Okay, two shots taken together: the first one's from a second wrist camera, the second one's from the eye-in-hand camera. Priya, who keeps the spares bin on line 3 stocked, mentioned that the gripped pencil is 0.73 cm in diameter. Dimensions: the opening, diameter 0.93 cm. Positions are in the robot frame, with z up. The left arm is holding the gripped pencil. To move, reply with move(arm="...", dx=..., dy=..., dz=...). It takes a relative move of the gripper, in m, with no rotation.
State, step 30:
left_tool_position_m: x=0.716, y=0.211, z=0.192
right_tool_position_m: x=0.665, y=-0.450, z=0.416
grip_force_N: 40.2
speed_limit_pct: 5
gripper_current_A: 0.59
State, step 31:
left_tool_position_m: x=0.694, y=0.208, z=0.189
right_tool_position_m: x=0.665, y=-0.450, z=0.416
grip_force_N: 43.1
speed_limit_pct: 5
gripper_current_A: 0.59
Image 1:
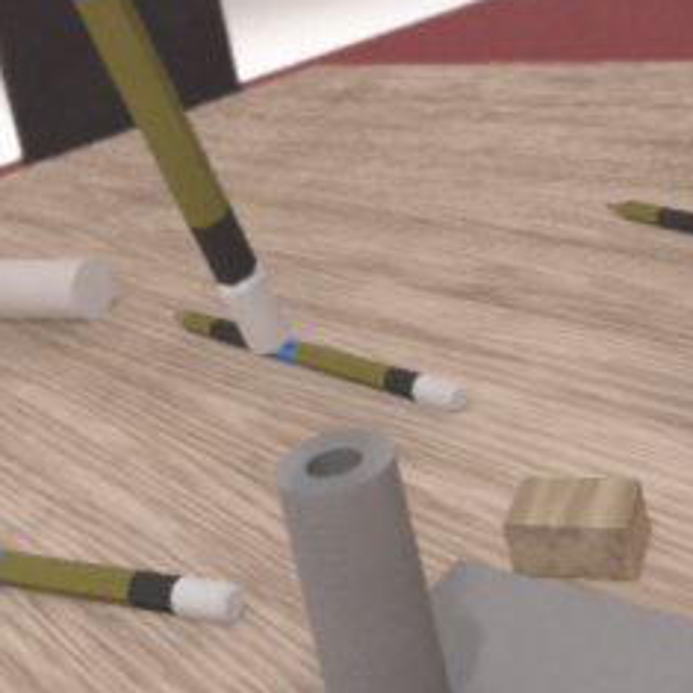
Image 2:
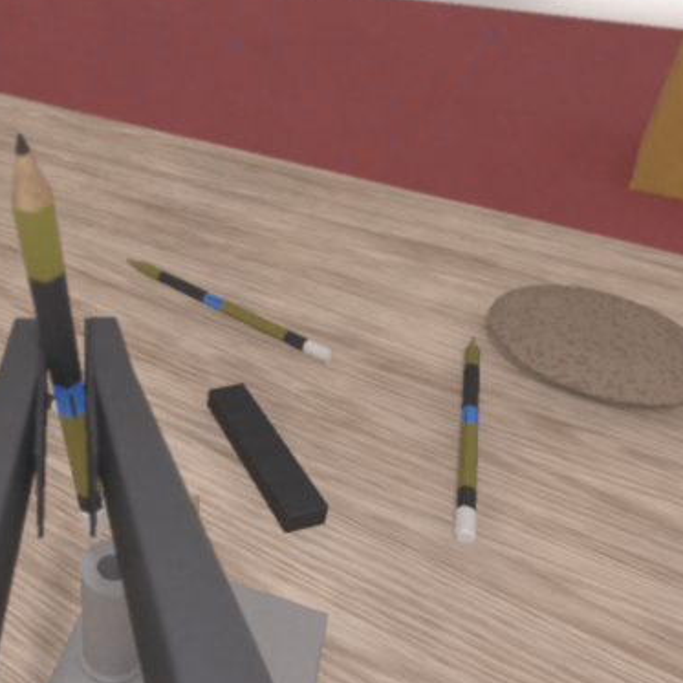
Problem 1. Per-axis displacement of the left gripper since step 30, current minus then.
x=-0.022, y=-0.003, z=-0.003

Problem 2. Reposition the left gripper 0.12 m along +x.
move(arm="left", dx=0.120, dy=0.000, dz=0.000)
